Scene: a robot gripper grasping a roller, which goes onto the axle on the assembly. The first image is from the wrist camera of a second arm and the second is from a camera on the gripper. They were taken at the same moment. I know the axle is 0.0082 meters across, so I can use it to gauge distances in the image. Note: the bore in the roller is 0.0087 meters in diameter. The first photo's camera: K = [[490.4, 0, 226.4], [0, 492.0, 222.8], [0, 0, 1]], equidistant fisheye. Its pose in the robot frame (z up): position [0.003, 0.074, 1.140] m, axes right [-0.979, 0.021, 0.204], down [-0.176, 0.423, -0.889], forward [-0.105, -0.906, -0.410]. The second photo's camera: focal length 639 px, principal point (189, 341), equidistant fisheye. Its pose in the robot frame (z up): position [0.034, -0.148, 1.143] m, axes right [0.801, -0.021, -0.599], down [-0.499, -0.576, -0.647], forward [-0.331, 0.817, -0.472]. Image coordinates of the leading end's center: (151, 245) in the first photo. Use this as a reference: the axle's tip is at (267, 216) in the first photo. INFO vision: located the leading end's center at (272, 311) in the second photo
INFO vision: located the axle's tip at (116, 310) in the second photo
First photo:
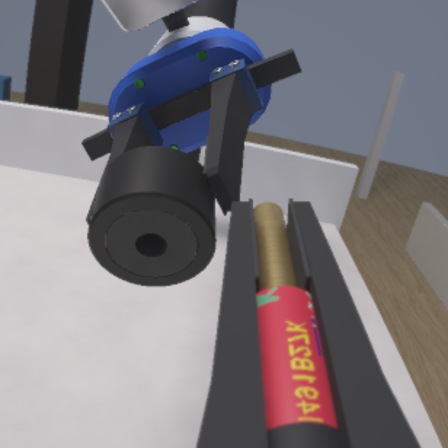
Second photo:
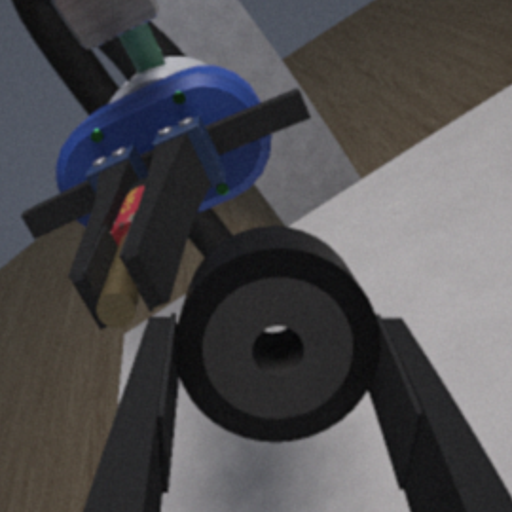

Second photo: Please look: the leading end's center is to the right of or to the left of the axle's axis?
right
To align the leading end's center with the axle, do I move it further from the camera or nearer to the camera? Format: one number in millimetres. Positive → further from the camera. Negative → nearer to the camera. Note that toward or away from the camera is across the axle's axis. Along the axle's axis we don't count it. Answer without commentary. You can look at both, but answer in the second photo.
4.7
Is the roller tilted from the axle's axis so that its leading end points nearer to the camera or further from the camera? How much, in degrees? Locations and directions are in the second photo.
10° further
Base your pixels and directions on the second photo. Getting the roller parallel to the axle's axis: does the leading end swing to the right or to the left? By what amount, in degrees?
3° left
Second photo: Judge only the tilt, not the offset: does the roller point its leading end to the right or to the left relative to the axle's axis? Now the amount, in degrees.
3° right
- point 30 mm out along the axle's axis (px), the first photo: (259, 166)
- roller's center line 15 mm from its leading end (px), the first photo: (155, 209)
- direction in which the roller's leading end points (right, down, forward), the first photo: [0.04, 0.66, -0.75]
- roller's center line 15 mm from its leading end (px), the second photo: (276, 337)
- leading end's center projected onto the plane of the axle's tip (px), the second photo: (271, 302)
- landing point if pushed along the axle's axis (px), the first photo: (149, 253)
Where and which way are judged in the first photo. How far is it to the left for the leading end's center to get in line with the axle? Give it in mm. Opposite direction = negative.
-29.2
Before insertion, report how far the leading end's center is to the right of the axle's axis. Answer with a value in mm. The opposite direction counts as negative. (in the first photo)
-29.2
